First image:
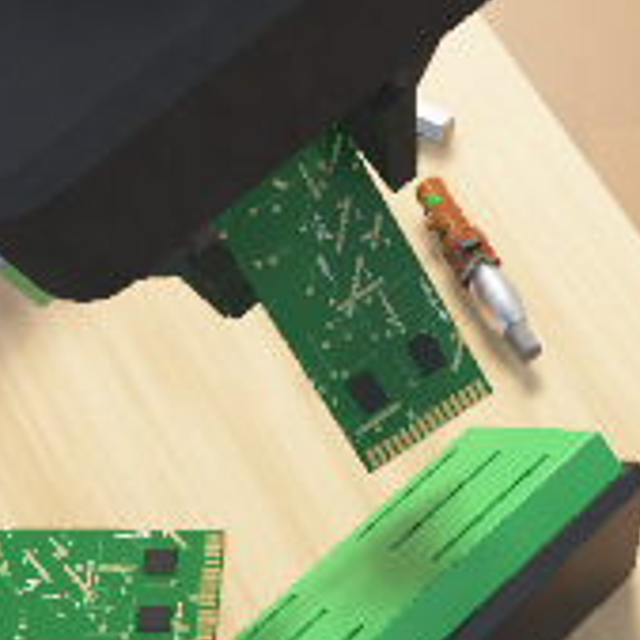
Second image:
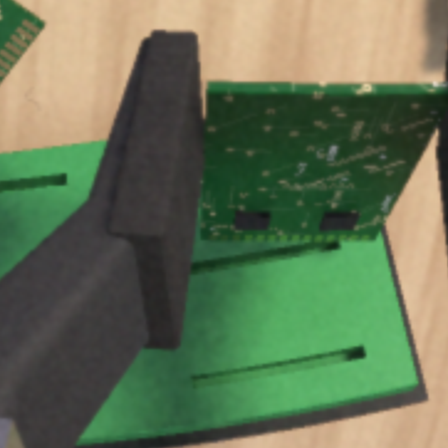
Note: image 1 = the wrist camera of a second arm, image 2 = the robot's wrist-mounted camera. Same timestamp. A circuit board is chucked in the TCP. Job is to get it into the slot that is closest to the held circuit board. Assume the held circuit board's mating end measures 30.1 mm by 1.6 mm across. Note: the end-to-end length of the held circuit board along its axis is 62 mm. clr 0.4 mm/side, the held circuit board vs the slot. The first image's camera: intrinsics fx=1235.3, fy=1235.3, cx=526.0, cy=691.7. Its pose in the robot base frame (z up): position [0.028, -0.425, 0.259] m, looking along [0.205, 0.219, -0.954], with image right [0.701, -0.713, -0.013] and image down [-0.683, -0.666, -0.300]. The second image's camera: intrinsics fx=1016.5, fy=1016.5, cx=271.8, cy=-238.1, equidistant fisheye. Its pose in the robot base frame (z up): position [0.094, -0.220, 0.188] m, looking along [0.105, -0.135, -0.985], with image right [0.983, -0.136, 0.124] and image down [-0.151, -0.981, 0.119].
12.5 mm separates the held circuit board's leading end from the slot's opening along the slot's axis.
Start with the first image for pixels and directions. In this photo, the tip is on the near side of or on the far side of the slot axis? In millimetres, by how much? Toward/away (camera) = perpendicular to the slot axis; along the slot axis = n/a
Far side, 1 mm

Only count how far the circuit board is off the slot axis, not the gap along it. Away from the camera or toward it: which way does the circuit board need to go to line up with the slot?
toward

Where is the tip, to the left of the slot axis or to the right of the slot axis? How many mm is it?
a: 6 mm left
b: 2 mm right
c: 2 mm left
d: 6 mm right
d

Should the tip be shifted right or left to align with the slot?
Left

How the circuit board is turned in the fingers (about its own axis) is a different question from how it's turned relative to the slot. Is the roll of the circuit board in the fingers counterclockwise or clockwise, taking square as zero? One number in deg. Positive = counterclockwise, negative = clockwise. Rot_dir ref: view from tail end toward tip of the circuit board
3

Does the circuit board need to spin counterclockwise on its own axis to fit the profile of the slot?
Yes

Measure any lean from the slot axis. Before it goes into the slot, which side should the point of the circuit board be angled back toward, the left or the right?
It should be angled back toward the right.

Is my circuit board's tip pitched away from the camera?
No.
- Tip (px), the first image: (431, 432)
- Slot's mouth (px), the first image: (446, 499)
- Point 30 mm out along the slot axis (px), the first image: (356, 379)
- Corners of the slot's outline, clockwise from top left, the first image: (389, 548), (497, 450), (502, 450), (393, 550)
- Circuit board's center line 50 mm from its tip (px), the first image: (290, 199)
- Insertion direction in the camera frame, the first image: [0.55, 0.70, 0.45]
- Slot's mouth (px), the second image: (257, 257)
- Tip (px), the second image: (287, 237)
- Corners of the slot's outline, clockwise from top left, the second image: (172, 265), (338, 236), (341, 248), (174, 277)
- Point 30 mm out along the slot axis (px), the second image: (250, 211)
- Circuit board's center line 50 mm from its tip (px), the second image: (321, 128)
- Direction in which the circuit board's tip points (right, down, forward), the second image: [-0.07, 0.69, 0.72]
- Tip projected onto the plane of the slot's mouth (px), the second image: (288, 255)
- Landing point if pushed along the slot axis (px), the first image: (467, 481)

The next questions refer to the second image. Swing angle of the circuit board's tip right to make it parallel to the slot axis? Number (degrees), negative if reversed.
6

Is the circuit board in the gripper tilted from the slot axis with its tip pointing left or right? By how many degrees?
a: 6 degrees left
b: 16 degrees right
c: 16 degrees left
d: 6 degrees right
a
